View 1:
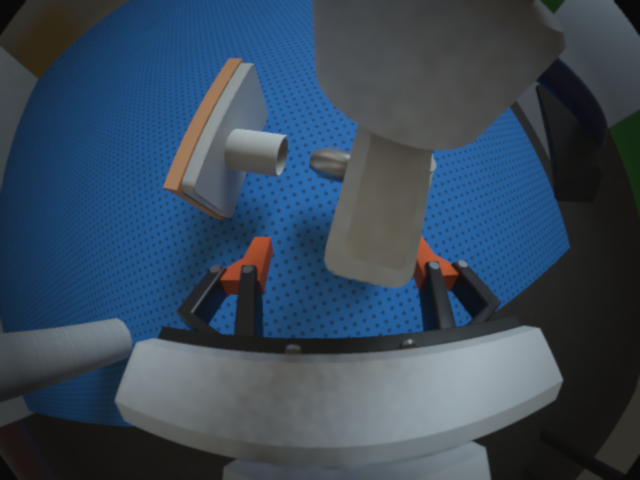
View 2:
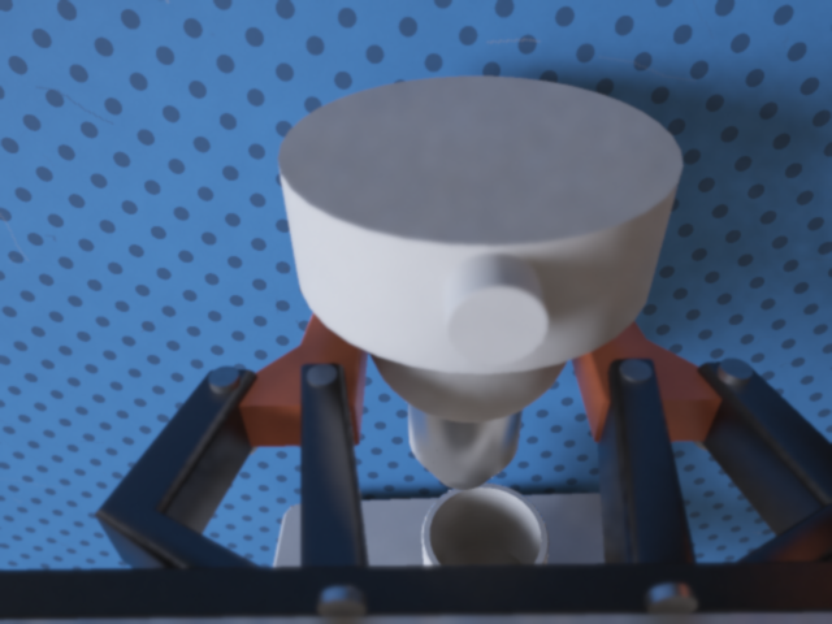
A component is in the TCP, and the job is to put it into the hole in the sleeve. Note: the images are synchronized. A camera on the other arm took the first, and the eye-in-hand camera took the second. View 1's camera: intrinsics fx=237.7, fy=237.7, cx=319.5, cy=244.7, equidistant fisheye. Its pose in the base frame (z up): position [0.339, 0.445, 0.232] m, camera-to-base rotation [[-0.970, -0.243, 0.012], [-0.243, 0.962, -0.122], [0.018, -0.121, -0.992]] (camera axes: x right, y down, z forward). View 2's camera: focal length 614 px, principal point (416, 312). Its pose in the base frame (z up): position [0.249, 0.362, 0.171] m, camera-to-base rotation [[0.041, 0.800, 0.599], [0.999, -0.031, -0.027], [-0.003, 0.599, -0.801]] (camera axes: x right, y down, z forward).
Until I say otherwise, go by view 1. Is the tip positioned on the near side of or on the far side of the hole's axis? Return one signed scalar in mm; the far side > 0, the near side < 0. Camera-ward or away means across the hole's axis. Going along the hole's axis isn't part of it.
7
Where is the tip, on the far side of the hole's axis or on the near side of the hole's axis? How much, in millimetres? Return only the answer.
7 mm to the far side
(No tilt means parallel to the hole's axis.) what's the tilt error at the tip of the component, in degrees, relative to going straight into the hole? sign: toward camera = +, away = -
-3°
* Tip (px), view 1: (311, 159)
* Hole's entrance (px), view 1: (282, 156)
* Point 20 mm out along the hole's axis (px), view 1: (310, 161)
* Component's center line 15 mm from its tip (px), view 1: (332, 163)
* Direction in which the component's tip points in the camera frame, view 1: [-0.97, -0.26, 0.05]
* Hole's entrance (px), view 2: (484, 533)
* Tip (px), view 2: (462, 465)
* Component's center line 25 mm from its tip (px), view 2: (465, 387)
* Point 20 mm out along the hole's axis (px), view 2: (485, 480)
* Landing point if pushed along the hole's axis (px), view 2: (463, 516)
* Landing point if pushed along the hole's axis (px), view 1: (285, 154)
